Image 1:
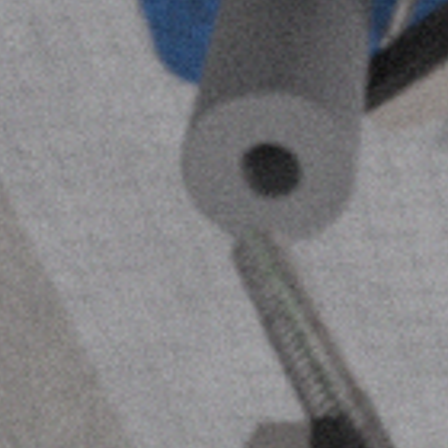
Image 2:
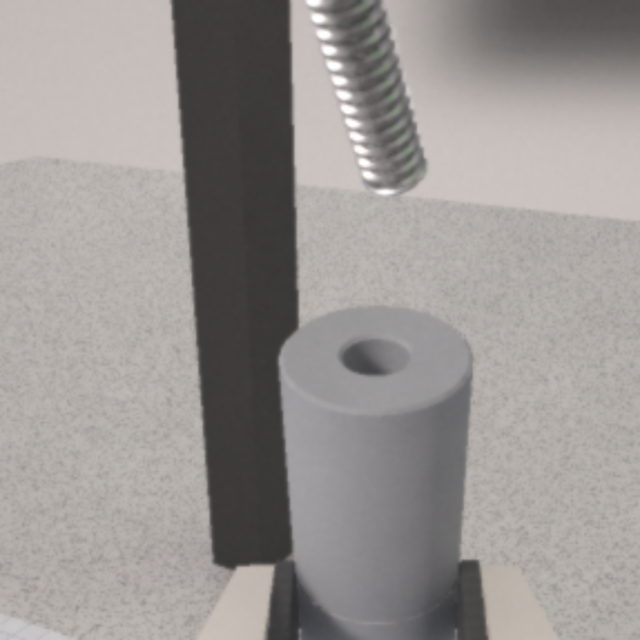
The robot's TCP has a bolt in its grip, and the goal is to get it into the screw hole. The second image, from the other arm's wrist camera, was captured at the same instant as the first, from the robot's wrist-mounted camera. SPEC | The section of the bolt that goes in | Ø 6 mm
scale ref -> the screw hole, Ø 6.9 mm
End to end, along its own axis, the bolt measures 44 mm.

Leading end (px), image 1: (258, 249)
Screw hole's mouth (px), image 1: (268, 172)
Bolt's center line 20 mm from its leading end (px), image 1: (317, 368)
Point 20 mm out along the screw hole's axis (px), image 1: (250, 275)
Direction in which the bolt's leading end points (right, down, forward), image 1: [-0.31, -0.61, 0.73]
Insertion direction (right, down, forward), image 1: [0.04, -0.63, 0.77]
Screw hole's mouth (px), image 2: (376, 354)
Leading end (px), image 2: (395, 174)
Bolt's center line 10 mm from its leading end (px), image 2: (366, 73)
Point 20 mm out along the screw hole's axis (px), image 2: (375, 160)
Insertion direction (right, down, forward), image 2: [0.01, 0.72, 0.69]
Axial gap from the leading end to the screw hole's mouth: 19.9 mm
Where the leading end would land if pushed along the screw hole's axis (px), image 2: (393, 369)
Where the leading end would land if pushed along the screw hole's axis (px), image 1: (275, 147)
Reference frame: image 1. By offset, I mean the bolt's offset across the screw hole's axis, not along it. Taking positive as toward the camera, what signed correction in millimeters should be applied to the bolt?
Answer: -3.2 mm
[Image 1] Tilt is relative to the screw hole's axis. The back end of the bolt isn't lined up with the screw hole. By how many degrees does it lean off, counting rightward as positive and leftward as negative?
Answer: +20°
